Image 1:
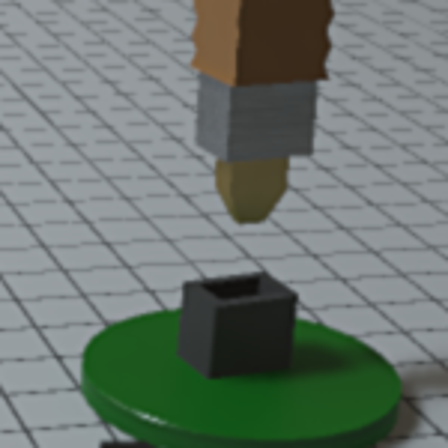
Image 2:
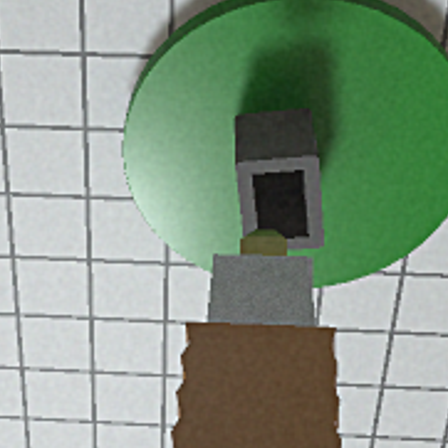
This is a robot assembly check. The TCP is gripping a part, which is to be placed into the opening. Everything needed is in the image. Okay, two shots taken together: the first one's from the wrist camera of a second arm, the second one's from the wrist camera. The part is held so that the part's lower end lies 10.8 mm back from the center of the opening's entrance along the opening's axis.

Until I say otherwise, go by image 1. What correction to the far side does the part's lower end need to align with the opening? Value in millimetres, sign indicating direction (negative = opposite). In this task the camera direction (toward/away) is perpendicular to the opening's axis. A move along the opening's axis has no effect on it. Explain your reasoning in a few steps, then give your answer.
Image 1: leading end at [248, 221], opening at [240, 288]
Image 2: leading end at [264, 243], opening at [280, 206]
Let g be the gap along the axis, d the offset away from image 1's camera, and s the offset to the right in image 1
s ≈ 0.2 mm
In image 1 it looks 11.2 mm out along the axis: 0.93 g + 0.37 d = 11.2
In image 2 it looks -2.5 mm across the axis (right is positive): -0.84 d + 0.54 s = -2.5
Solving: g = 10.8 mm, d = 3.1 mm
So: -3.1
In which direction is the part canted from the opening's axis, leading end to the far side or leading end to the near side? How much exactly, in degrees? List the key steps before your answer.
Leading end at [248, 221]
30 mm back along its center line: [260, 42]
If it were straight, that would be at [266, 44]
The difference has a component of 2.2 px to the far side
At about 1.5 px/mm, that's 2.2 / 1.5 = 1.5 mm
Its tail end leans asin(1.5 / 30) = 3° that way, so its leading end points to the near side
So: Near side, 3°
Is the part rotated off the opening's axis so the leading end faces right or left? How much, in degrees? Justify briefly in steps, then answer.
Leading end at [248, 221]
30 mm back along its center line: [260, 42]
If it were straight, that would be at [266, 44]
The difference has a component of 6.8 px left
At about 6.35 px/mm, that's 6.8 / 6.35 = 1.1 mm
Its tail end leans asin(1.1 / 30) = 2° that way, so its leading end points right
So: Right, 2°
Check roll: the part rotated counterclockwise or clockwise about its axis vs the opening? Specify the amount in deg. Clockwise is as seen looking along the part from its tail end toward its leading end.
Clockwise, 5°
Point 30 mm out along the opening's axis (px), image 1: [258, 115]
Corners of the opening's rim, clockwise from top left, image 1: [198, 284], [259, 276], [282, 292], [220, 300]
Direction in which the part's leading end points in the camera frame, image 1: [0.00, 0.94, 0.35]
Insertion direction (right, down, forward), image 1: [-0.03, 0.92, 0.40]
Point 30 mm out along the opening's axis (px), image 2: [293, 353]
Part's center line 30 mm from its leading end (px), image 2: [258, 412]
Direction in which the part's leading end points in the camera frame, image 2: [0.13, -0.54, 0.83]
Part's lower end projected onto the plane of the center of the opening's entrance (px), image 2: [262, 197]
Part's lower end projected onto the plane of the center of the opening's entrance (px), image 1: [242, 281]
